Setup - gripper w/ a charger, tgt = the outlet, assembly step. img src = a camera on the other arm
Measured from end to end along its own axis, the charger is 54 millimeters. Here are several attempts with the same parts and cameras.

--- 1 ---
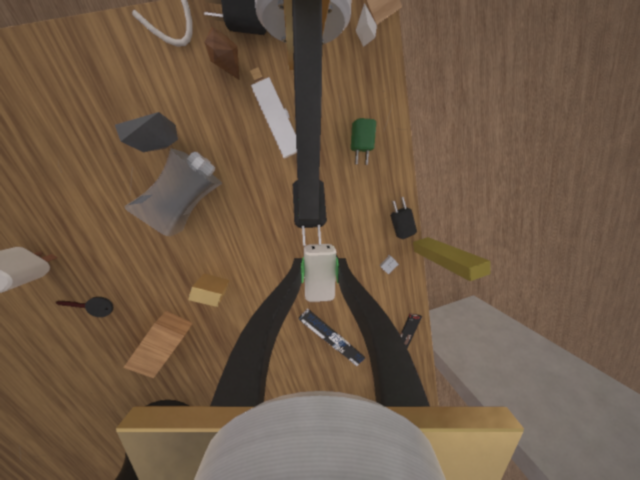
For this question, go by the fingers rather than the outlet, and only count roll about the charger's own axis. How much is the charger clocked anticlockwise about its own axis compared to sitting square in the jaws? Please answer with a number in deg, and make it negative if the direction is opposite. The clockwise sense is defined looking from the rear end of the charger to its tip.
0
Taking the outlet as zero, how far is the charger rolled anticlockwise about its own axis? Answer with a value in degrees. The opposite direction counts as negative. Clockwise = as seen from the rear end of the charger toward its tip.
0
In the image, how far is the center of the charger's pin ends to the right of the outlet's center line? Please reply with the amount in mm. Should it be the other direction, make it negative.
-7

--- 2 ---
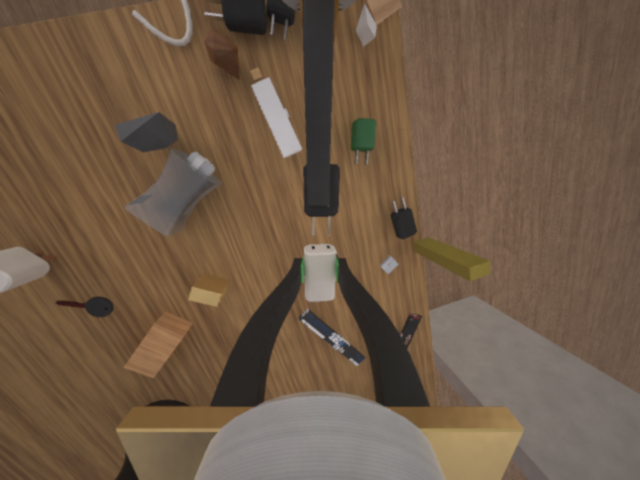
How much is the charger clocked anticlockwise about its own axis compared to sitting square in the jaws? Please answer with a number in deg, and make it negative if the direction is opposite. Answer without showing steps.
7
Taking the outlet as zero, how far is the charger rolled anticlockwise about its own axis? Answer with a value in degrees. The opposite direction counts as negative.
0
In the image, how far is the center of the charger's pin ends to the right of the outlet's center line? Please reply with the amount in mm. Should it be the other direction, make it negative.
0

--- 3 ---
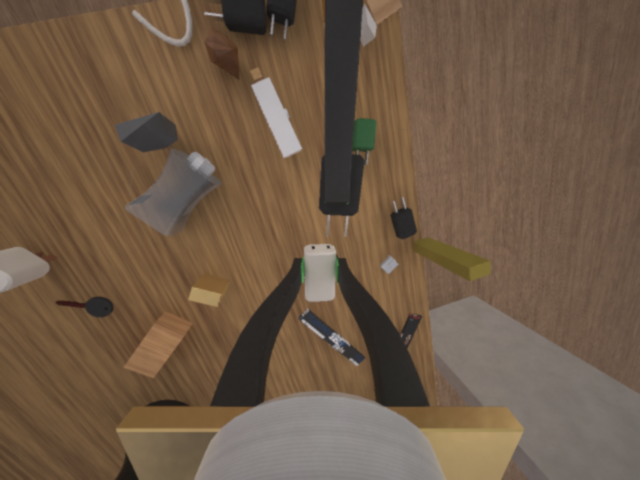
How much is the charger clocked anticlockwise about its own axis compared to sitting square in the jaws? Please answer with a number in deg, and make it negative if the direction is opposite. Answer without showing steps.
7
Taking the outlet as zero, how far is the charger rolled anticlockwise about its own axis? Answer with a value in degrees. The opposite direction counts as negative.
-3
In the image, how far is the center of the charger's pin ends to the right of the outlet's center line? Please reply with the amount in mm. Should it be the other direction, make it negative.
11

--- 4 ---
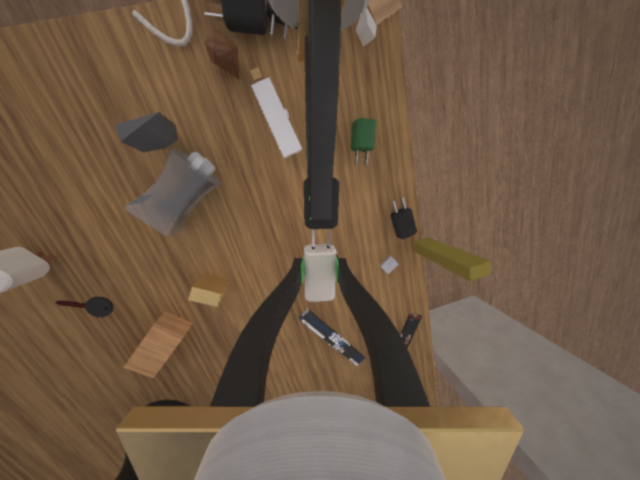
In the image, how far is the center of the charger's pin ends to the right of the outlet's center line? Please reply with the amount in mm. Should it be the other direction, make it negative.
0

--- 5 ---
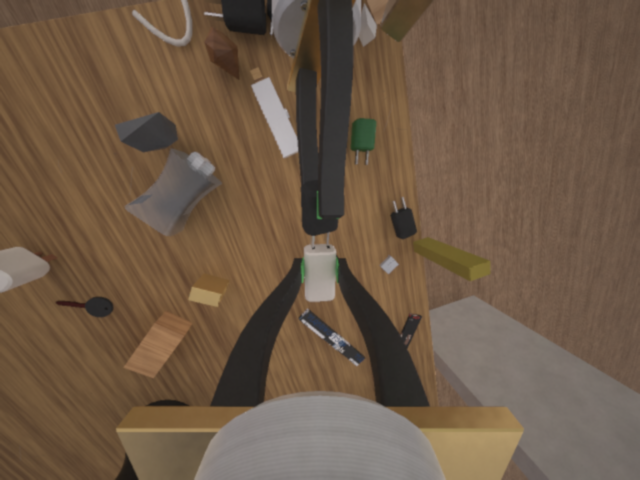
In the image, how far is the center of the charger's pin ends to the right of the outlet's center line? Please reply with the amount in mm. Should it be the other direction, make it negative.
-2

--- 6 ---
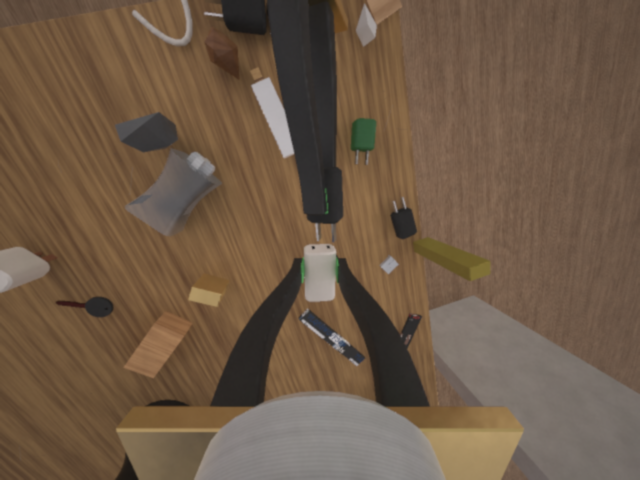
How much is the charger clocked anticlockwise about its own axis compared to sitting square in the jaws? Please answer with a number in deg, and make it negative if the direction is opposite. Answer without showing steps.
-3
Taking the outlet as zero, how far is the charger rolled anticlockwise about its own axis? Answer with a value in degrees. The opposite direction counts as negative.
-28
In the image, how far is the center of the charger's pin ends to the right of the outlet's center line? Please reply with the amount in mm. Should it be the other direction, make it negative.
5

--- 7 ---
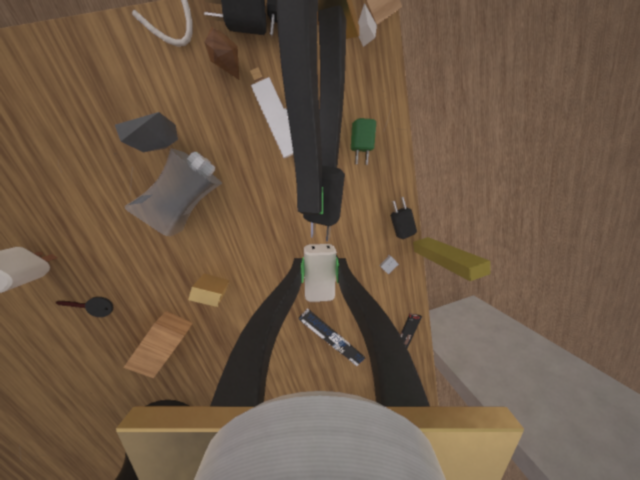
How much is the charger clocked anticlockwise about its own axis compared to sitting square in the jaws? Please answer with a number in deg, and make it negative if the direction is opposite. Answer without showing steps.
1
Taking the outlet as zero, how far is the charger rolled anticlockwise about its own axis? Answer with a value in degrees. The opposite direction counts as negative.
-26
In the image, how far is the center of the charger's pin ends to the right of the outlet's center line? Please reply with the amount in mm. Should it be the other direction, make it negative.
0

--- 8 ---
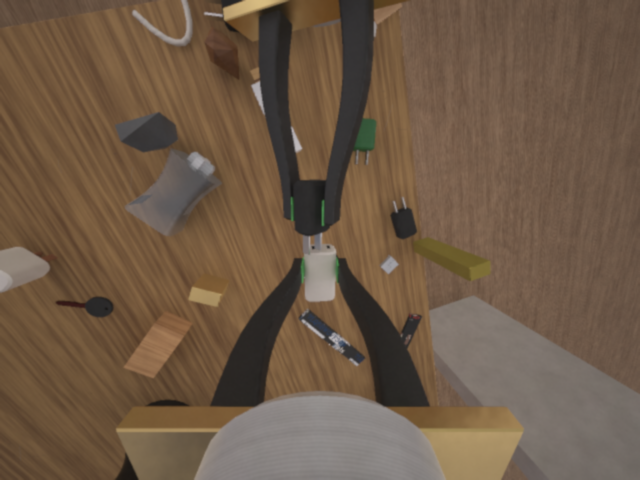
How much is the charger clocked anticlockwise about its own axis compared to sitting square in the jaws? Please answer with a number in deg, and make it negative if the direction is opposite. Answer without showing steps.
-19
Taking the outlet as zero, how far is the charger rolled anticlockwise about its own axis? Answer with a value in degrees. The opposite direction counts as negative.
40
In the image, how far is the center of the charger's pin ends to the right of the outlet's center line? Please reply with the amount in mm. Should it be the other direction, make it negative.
-7
